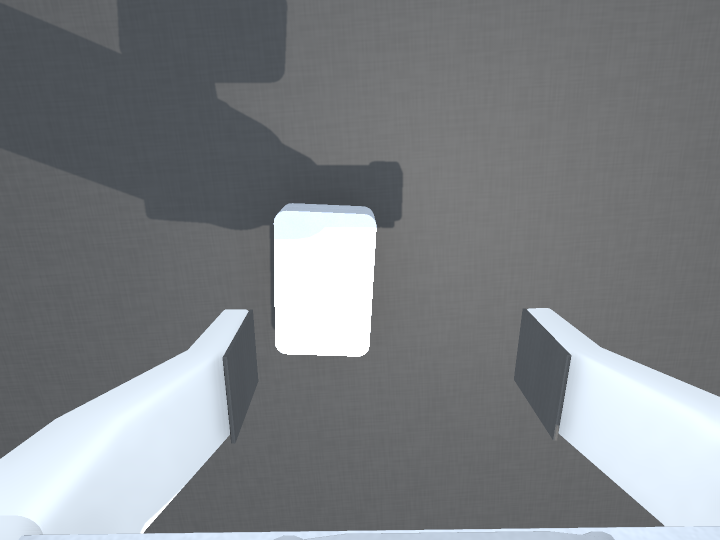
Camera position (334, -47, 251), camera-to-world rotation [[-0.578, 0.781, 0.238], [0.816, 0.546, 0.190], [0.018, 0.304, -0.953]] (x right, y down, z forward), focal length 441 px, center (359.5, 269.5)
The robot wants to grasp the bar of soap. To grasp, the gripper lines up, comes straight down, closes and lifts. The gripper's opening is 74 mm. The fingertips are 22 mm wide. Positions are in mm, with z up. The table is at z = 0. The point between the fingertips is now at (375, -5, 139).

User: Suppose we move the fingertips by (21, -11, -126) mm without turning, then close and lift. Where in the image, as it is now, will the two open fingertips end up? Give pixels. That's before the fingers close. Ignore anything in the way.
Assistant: (266, 258) and (398, 258)

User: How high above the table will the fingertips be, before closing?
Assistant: 14 mm

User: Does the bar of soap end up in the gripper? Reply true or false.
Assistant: true

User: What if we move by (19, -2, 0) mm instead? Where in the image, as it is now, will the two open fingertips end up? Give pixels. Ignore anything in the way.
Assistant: (217, 391) and (471, 389)

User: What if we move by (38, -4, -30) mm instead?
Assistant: (210, 380) and (412, 378)

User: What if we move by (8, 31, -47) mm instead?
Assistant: (336, 346) and (519, 345)

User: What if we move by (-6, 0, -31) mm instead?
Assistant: (283, 291) and (497, 290)

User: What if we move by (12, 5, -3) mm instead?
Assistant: (252, 379) and (501, 378)

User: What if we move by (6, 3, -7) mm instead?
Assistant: (259, 355) and (504, 354)

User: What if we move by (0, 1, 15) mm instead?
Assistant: (248, 377) and (543, 375)
